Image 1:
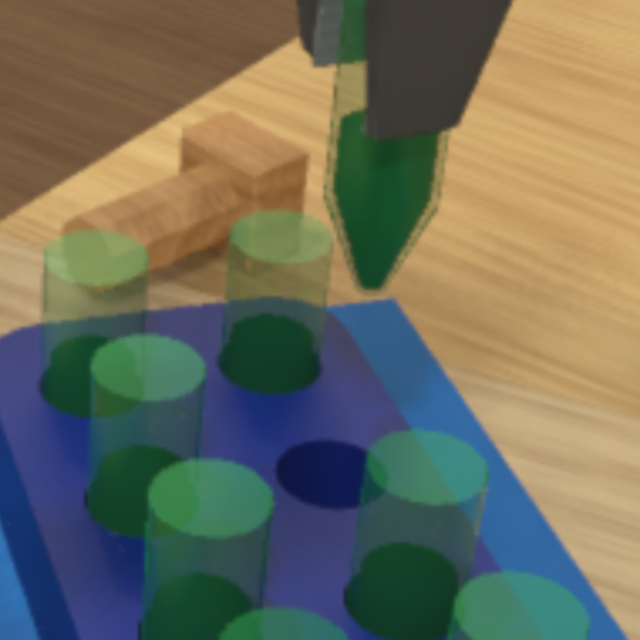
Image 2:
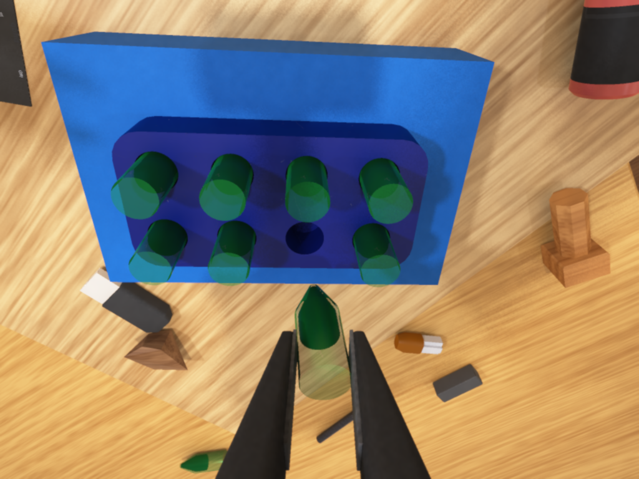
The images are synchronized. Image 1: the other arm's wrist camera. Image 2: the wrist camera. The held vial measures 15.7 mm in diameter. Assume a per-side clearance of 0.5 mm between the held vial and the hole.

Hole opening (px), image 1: (331, 473)
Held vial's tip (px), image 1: (370, 289)
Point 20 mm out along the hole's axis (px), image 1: (346, 362)
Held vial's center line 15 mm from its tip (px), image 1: (381, 192)
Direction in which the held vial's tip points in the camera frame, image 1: [-0.03, 0.81, 0.59]
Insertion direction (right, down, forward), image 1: [-0.03, 0.78, 0.63]
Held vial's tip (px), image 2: (313, 288)
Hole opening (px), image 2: (304, 238)
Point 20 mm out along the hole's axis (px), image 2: (305, 265)
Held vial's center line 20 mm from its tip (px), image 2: (318, 326)
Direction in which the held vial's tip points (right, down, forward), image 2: [-0.09, -0.54, 0.84]
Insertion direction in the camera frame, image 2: [-0.04, -0.53, 0.85]
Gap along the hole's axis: 29.8 mm
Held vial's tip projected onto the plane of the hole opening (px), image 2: (311, 245)
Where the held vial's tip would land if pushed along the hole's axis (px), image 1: (347, 458)
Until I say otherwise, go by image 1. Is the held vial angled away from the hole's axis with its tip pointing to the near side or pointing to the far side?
Near side
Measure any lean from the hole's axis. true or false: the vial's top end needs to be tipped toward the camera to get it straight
true
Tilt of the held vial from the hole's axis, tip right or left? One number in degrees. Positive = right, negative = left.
+1
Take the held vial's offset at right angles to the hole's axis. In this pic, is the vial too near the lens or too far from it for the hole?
Too far
